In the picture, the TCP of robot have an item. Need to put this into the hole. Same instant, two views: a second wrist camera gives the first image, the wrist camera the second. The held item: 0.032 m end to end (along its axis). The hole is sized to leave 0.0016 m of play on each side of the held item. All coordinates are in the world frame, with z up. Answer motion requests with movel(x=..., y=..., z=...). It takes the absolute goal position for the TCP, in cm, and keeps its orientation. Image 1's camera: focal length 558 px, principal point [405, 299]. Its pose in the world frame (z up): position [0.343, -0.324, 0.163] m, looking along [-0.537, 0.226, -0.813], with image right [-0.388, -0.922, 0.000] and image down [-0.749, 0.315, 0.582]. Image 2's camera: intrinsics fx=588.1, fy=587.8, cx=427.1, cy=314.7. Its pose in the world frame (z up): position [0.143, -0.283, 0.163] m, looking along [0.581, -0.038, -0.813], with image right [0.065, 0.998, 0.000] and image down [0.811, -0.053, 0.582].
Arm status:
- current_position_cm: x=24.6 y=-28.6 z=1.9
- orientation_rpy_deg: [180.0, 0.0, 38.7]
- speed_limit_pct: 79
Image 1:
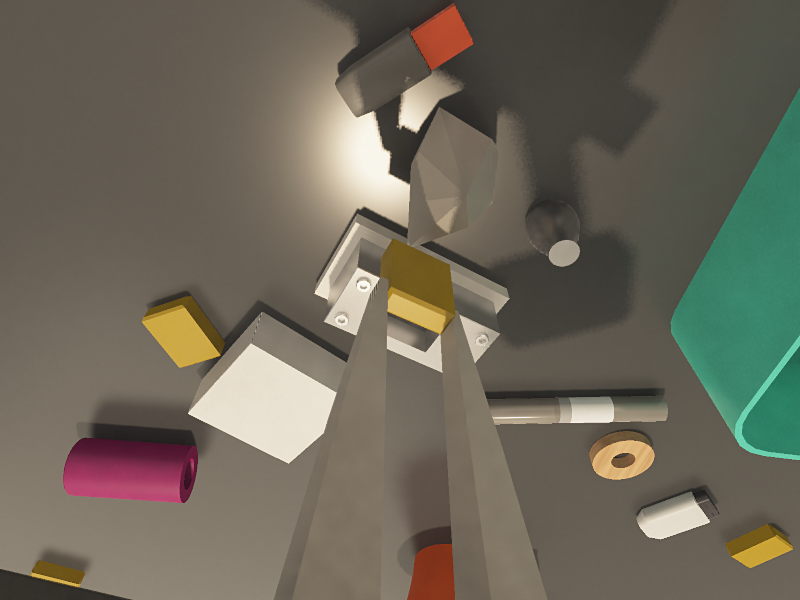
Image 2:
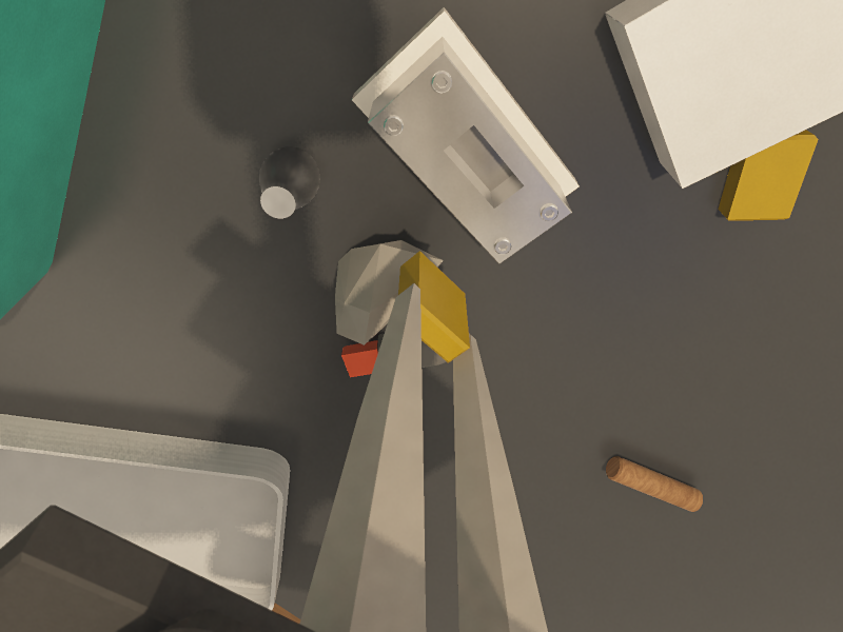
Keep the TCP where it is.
movel(x=24.6, y=-28.6, z=1.9)
